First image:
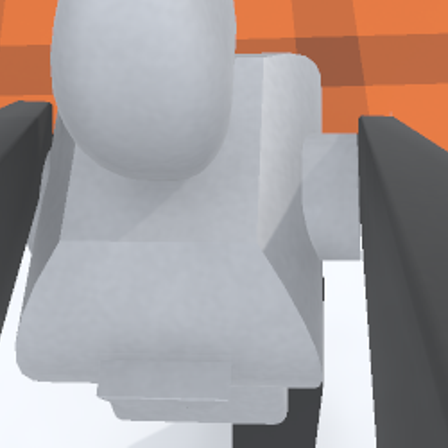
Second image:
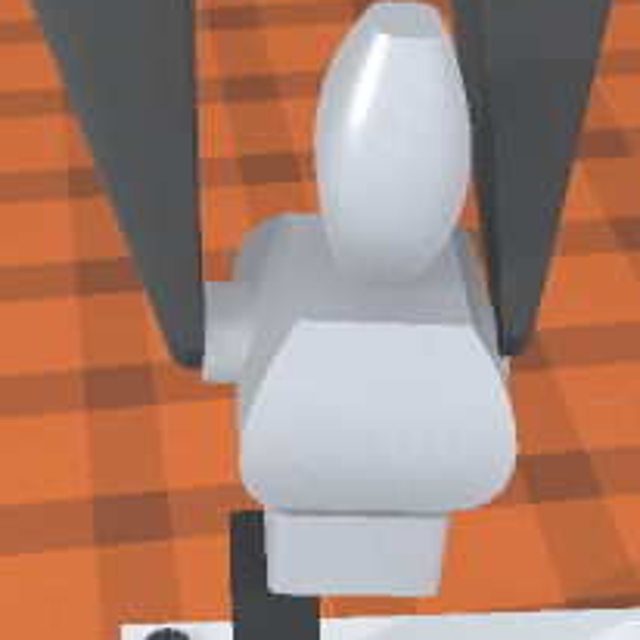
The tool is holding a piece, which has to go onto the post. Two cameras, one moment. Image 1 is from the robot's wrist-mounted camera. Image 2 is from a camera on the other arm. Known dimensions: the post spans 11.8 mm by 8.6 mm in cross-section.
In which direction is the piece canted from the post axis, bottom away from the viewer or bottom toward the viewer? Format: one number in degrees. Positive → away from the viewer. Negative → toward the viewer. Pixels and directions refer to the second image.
-1

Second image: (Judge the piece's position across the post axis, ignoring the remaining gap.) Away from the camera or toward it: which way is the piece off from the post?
away

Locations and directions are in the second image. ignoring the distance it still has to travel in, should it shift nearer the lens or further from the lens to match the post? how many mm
nearer the lens, 1.1 mm

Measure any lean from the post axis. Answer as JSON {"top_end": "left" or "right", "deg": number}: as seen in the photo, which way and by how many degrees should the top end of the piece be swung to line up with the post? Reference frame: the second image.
{"top_end": "left", "deg": 5}

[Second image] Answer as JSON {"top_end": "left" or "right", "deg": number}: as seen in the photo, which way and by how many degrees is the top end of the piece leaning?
{"top_end": "right", "deg": 5}
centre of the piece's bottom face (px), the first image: [205, 324]
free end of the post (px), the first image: [279, 327]
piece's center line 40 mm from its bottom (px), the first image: [151, 72]
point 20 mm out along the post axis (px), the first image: [286, 220]
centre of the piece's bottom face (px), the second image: [346, 529]
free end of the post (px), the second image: [274, 549]
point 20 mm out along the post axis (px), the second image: [269, 388]
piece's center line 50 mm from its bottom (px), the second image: [400, 67]
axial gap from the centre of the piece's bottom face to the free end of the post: 1.4 mm
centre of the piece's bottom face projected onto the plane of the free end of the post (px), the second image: [346, 540]
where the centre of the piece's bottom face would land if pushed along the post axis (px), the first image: [205, 331]
